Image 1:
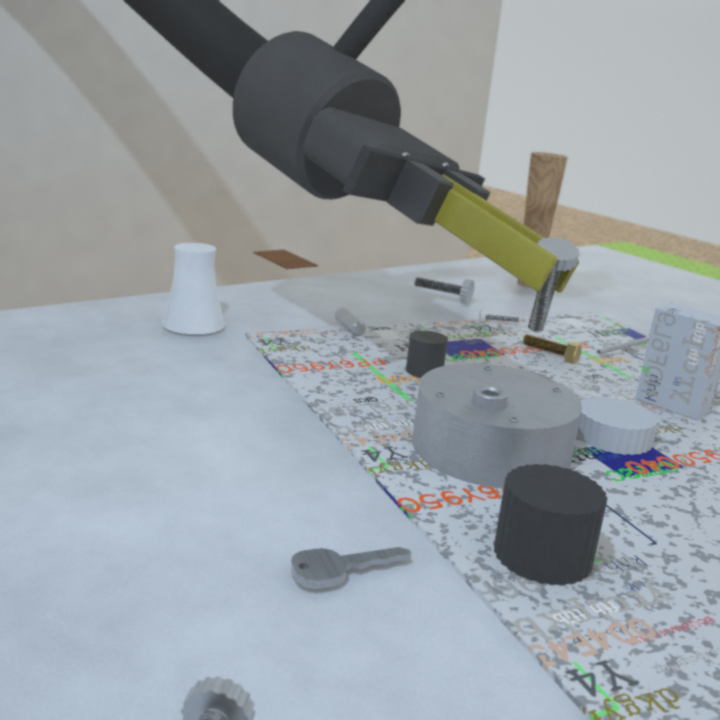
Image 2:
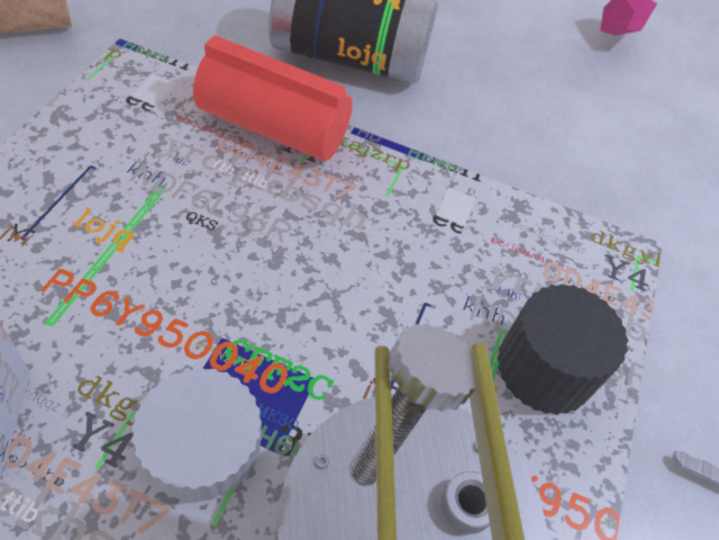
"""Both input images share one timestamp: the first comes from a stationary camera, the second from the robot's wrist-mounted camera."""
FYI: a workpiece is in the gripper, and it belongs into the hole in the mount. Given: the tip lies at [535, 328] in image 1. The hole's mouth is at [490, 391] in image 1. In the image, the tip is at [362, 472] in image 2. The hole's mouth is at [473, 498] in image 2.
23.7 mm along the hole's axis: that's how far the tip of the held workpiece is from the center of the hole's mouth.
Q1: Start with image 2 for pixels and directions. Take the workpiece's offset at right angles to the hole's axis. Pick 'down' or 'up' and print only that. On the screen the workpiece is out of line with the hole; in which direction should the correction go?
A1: up

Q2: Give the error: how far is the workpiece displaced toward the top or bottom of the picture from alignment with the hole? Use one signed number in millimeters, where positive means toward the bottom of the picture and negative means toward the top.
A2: +2.1 mm

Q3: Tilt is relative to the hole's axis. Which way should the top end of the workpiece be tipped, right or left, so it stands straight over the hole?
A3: It should be tipped left.

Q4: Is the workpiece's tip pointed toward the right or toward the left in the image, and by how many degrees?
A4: Toward the left, 14°

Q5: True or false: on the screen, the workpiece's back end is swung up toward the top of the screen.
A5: True
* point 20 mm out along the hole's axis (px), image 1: [497, 350]
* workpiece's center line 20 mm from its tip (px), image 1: [545, 294]
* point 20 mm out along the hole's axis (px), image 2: [493, 475]
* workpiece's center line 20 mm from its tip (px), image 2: [393, 426]
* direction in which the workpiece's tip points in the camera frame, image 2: [-0.35, 0.72, 0.60]
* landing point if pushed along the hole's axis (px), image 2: [351, 501]
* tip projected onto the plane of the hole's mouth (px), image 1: [527, 373]
